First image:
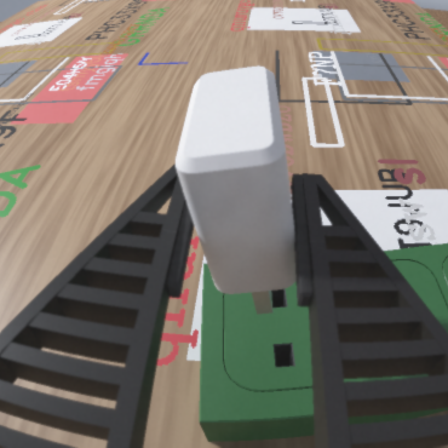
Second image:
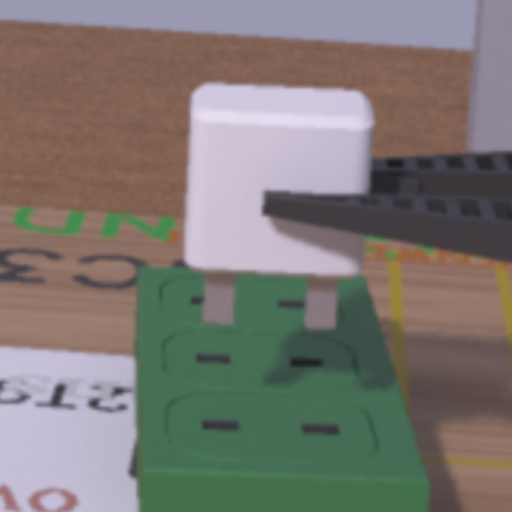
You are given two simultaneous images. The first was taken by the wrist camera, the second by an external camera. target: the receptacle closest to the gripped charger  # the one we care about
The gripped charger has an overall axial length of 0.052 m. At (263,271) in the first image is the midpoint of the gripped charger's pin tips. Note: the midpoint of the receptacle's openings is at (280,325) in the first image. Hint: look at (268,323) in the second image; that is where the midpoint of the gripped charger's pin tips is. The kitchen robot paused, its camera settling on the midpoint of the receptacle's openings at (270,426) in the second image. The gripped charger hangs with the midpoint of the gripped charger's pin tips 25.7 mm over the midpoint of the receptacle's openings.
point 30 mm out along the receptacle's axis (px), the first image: (283,266)
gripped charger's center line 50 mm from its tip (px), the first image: (231,111)
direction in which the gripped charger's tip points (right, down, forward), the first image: [0.13, 0.81, 0.57]
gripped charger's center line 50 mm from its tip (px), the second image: (281,108)
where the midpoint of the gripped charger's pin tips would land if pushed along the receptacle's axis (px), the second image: (262,436)
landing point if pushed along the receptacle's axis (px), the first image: (263,320)

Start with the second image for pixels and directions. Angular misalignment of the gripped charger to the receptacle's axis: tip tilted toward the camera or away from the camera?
away

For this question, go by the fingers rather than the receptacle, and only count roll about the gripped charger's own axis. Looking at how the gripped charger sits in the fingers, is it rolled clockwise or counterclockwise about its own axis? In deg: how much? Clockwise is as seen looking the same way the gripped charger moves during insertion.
counterclockwise, 3 deg

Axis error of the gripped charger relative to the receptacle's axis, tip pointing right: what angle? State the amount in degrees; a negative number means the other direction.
0

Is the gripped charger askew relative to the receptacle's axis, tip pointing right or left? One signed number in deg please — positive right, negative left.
0

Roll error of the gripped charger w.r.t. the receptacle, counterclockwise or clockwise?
clockwise

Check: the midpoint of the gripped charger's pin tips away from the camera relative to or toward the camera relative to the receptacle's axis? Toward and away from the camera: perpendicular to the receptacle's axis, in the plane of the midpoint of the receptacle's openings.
toward

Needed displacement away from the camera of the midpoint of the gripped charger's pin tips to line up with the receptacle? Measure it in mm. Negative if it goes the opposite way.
5.5

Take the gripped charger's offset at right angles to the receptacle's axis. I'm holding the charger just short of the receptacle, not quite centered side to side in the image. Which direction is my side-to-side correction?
Rightward.
